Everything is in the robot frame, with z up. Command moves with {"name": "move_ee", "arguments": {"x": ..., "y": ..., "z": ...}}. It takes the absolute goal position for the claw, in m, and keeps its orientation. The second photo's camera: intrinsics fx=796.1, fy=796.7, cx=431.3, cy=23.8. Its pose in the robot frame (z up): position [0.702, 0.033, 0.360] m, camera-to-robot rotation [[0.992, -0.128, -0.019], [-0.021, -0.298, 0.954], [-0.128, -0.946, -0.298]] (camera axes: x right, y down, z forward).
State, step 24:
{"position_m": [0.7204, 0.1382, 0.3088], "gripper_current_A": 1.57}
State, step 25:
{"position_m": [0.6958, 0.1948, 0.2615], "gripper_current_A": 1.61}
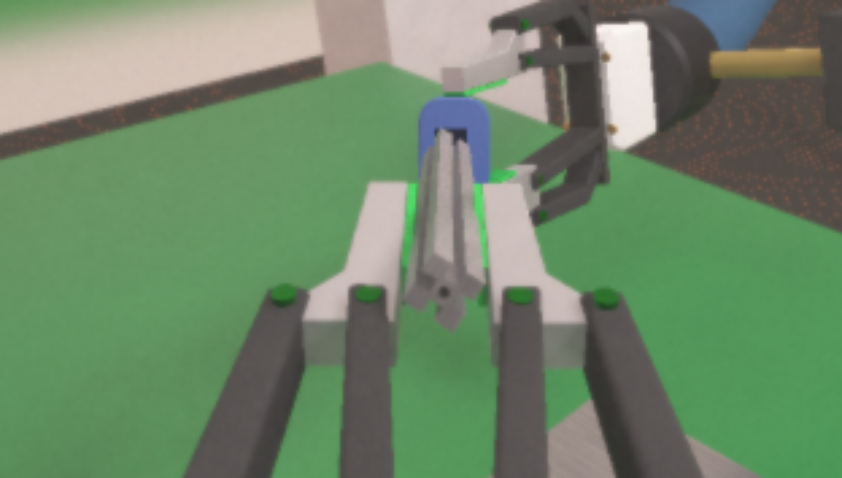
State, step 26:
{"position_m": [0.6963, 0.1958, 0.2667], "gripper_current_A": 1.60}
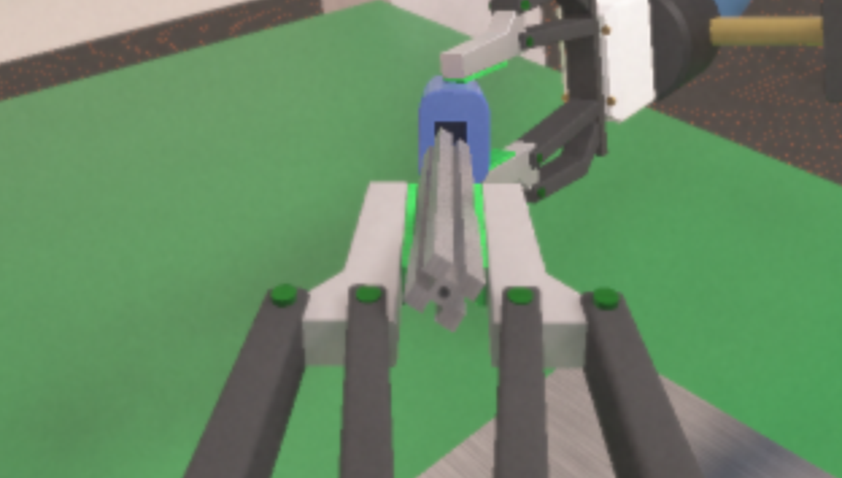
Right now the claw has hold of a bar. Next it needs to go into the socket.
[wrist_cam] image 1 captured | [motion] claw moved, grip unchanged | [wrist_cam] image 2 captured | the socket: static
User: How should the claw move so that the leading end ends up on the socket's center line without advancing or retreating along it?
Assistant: {"name": "move_ee", "arguments": {"x": 0.6977, "y": 0.1957, "z": 0.2665}}
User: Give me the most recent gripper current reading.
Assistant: 1.60 A
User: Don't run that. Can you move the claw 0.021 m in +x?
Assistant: {"name": "move_ee", "arguments": {"x": 0.7173, "y": 0.1958, "z": 0.2667}}
